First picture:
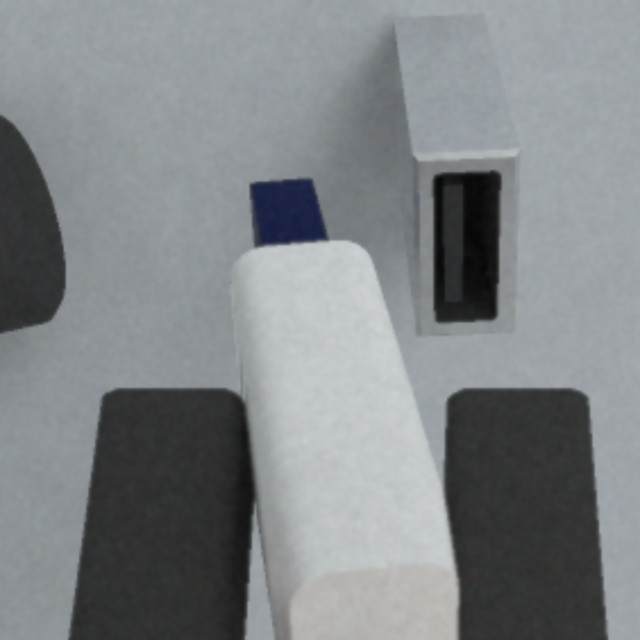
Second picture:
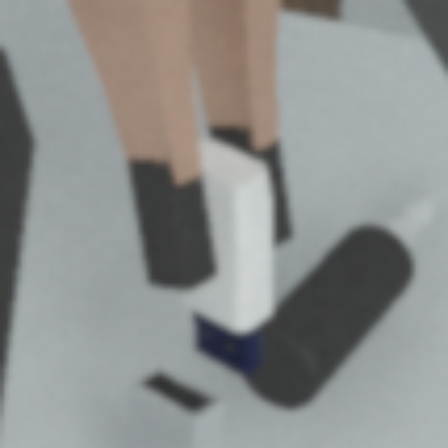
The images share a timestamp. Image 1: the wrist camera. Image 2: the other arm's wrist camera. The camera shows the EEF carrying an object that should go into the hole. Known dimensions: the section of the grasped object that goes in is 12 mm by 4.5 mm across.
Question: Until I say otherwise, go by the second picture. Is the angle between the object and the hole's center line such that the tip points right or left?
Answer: right

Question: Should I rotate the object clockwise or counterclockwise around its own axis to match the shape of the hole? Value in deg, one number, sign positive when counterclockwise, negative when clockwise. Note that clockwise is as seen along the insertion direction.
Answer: +1

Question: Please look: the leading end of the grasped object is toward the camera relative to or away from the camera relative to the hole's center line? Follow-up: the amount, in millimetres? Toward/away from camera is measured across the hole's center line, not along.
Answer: 10.0 mm away

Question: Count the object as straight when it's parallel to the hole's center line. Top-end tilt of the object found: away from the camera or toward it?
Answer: The top end is tilted 5° toward the camera.

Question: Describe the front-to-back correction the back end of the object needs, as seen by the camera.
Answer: Leaning away from the camera

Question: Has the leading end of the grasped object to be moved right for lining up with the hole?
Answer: no

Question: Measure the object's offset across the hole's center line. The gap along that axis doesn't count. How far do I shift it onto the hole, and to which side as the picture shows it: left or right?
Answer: 8.6 mm to the left
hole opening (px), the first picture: (466, 249)
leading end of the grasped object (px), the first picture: (285, 254)
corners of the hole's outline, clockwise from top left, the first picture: (432, 173), (501, 170), (497, 320), (434, 323)
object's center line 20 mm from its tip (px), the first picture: (320, 414)
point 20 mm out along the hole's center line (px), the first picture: (495, 409)
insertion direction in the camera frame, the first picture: [-0.06, -0.66, 0.75]
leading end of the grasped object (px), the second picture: (227, 358)
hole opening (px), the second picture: (176, 392)
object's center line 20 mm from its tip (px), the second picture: (225, 270)
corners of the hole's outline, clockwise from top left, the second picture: (140, 383), (158, 371), (212, 400), (194, 413)
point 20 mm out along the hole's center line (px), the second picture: (181, 296)
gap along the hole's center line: 0.4 mm
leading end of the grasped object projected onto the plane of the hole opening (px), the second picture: (227, 360)
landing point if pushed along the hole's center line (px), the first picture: (285, 252)

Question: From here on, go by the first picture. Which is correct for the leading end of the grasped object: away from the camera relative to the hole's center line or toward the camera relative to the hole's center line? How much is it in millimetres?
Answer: 1.1 mm toward

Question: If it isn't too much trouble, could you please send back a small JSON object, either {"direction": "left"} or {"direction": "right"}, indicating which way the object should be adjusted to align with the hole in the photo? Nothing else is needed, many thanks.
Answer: {"direction": "right"}

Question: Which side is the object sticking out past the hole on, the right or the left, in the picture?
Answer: left
